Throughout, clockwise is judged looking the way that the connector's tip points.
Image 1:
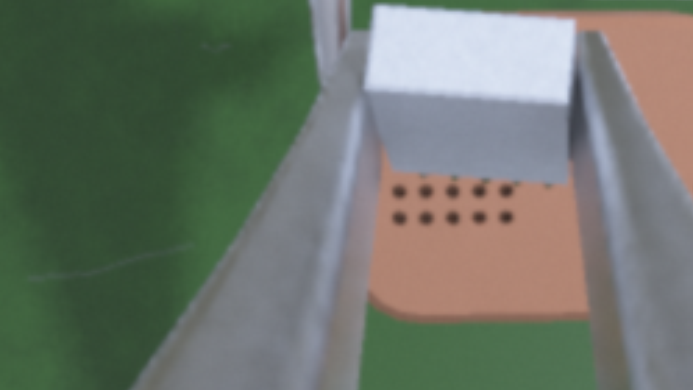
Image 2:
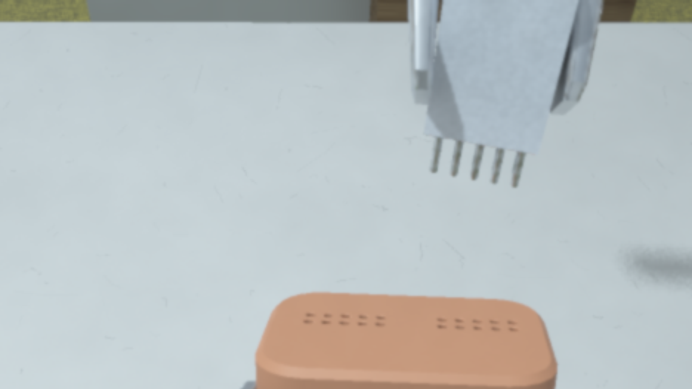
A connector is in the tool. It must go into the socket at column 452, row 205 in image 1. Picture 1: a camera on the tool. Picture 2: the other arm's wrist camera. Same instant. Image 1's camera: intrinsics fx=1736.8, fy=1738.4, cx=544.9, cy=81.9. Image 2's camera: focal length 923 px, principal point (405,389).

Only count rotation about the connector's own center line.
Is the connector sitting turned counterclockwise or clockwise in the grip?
clockwise
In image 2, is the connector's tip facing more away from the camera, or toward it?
away
